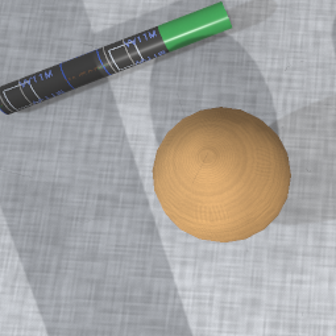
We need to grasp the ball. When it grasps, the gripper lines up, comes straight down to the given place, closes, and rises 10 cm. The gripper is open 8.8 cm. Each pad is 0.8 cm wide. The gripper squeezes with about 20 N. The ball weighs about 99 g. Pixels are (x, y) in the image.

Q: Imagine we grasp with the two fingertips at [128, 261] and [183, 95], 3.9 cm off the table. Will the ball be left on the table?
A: Yes.
